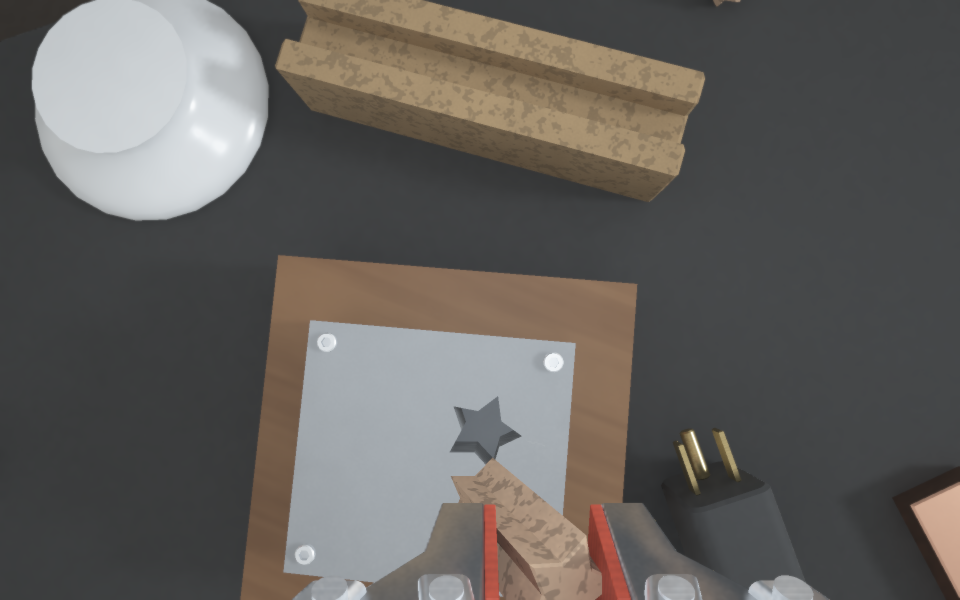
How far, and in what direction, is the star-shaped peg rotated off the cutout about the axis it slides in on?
5 degrees counterclockwise
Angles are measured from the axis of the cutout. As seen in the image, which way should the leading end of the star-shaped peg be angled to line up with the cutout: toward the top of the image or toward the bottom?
bottom
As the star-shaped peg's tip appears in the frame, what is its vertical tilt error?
Tip tilted up
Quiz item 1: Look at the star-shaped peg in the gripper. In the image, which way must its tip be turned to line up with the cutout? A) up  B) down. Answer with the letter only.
B
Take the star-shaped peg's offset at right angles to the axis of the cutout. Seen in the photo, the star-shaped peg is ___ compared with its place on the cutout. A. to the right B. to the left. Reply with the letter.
A
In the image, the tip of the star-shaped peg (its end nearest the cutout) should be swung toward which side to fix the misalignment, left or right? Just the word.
right
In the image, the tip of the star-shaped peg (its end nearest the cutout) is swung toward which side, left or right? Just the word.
left
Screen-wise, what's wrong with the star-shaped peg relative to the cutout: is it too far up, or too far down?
It's too far down on the screen.
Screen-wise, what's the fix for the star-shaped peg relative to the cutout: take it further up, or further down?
Take it further up on the screen.
